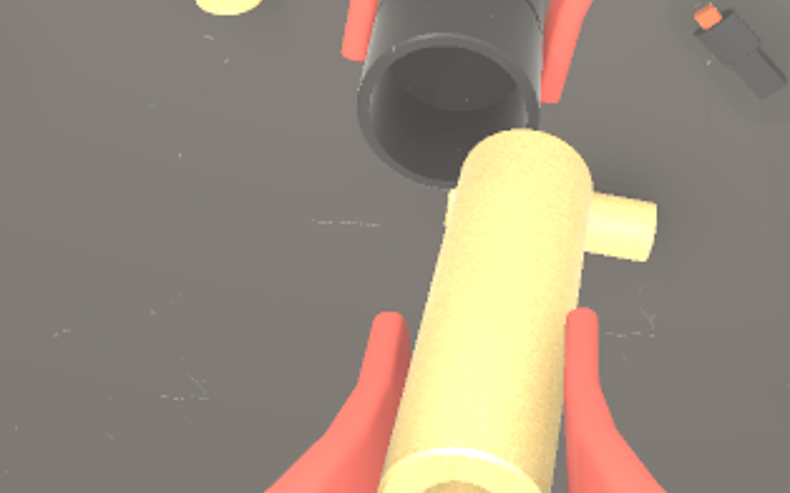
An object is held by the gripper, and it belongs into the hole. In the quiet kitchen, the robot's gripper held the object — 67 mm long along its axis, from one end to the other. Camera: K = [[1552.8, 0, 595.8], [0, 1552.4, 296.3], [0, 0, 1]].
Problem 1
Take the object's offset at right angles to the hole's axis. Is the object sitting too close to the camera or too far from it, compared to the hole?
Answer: Too far

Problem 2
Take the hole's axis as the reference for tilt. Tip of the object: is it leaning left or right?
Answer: Right.

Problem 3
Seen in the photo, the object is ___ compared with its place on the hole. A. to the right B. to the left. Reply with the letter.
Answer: A
